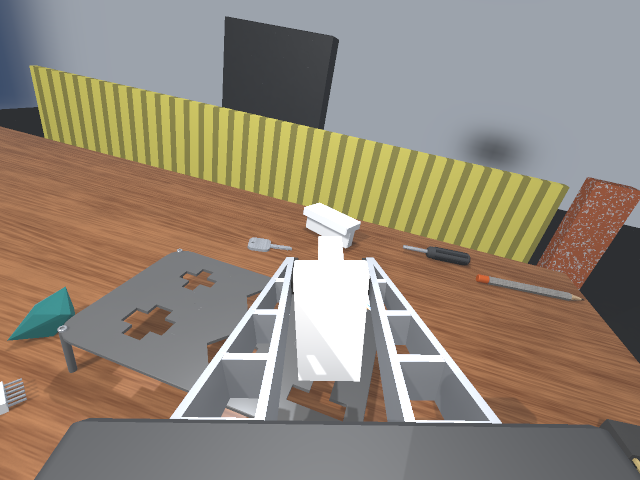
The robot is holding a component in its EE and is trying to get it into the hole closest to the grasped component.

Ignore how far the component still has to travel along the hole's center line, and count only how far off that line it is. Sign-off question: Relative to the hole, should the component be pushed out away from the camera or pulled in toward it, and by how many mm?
In toward the camera, 5 mm
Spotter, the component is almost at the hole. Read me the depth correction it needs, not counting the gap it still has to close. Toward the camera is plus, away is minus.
+5 mm
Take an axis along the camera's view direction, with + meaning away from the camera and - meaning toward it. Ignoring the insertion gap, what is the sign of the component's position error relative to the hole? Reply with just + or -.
+
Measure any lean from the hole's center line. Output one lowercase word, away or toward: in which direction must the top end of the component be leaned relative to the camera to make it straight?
away
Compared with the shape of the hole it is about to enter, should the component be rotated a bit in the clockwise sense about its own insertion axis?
Yes
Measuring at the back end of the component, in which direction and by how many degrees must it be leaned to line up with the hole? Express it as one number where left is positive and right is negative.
-9°
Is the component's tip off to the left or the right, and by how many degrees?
The right, 9°
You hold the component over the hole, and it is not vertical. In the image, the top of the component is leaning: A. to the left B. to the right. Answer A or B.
A
